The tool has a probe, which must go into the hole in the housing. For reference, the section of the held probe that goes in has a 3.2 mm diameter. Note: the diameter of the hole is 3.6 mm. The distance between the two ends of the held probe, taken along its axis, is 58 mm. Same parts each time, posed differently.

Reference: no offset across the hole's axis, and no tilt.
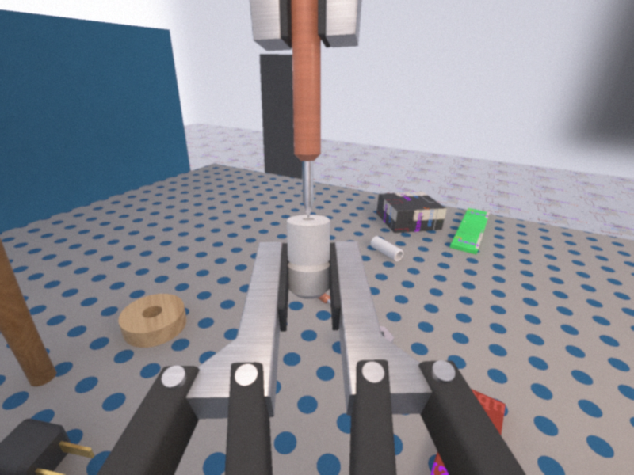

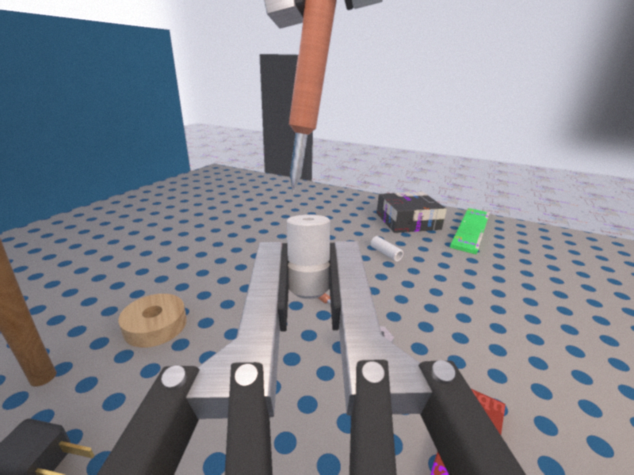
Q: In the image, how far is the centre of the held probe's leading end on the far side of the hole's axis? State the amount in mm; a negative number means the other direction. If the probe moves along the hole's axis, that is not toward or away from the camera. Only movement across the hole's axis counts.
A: 0
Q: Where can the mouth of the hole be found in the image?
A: (308, 219)
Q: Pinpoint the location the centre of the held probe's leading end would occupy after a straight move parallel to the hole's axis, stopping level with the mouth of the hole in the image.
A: (293, 219)

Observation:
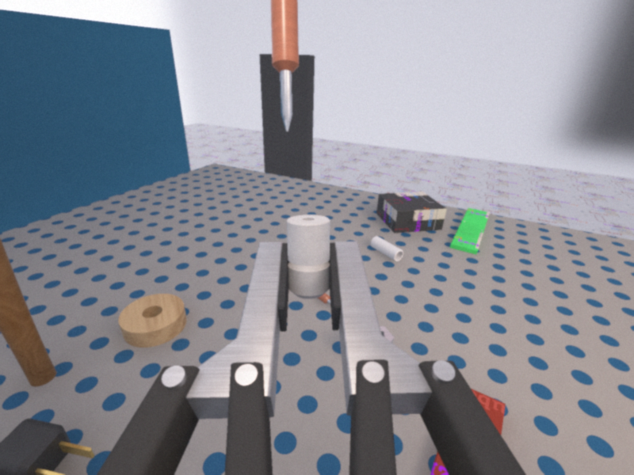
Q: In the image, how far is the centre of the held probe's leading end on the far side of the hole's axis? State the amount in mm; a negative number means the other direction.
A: +5
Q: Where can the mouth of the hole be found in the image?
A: (308, 219)
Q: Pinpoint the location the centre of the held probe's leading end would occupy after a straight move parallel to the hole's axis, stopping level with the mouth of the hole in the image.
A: (289, 216)

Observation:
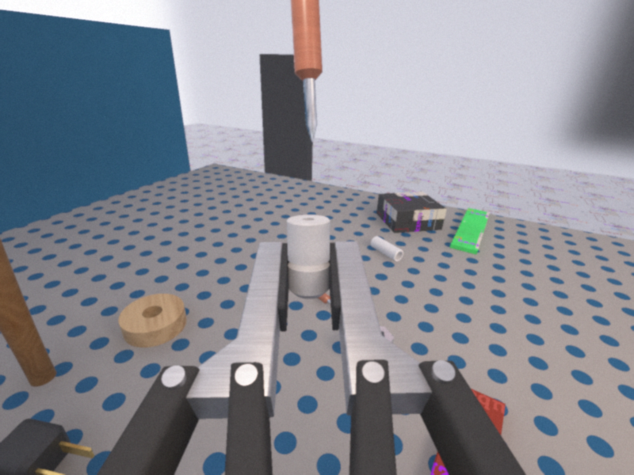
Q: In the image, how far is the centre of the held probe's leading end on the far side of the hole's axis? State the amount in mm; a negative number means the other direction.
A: 0
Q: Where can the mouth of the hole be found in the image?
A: (308, 219)
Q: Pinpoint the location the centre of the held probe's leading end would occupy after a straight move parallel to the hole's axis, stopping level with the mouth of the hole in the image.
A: (313, 218)
